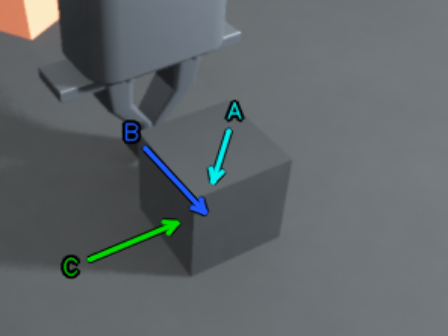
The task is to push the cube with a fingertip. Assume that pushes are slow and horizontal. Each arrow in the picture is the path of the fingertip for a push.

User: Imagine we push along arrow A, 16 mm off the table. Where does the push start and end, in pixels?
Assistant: From [228, 130] to [213, 181]

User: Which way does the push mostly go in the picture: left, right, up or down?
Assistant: down

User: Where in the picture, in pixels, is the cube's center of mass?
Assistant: [210, 185]

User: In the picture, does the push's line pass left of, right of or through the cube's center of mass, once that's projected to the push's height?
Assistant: Through it

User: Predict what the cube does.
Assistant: It slides along with almost no turn.
